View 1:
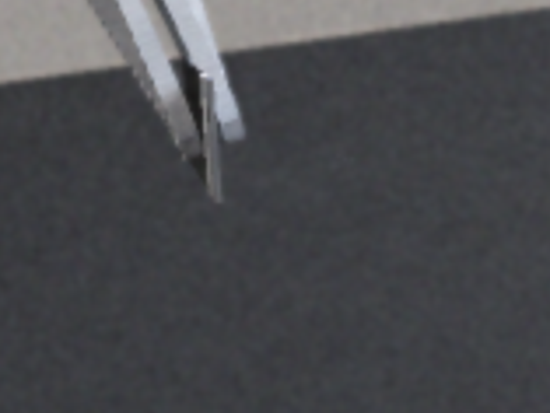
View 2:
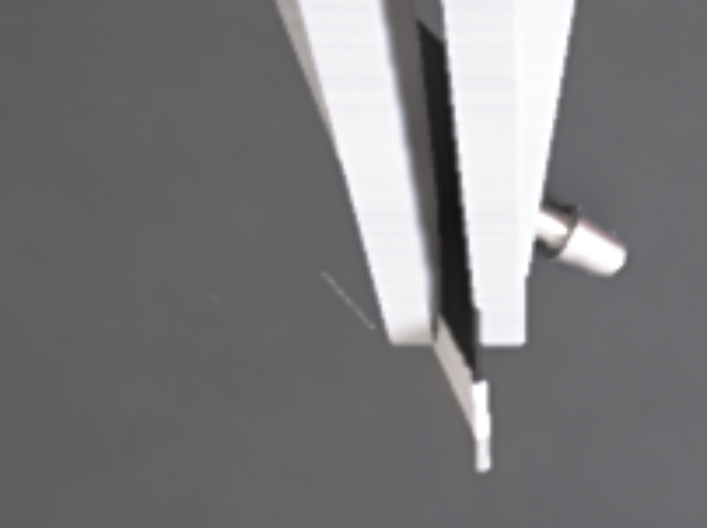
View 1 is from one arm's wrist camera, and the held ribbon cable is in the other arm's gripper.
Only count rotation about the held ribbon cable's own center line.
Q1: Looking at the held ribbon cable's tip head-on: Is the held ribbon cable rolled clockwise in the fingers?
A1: yes
